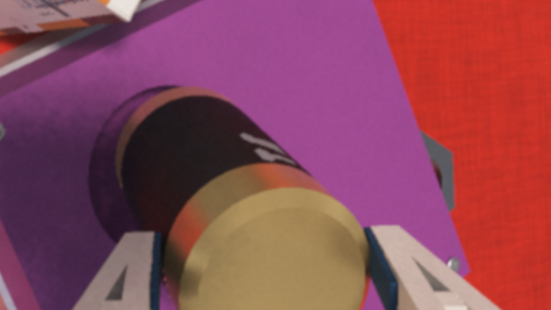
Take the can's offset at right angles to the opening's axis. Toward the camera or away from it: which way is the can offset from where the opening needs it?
Toward

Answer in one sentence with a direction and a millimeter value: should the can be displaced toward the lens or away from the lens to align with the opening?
It should be displaced 3.3 mm away from the lens.

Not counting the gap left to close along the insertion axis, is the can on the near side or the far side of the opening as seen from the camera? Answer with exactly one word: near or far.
near

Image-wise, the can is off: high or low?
High

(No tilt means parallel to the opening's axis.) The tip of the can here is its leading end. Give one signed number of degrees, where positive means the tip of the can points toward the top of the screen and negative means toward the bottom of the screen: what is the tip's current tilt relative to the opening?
17

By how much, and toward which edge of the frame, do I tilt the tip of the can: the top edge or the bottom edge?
17° toward the bottom edge

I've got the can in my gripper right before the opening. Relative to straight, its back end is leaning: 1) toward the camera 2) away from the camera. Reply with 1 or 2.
1

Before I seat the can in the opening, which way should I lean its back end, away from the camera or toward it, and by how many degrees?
Away from the camera, by 10 degrees.

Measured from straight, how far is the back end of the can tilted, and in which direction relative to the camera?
10°, toward the camera
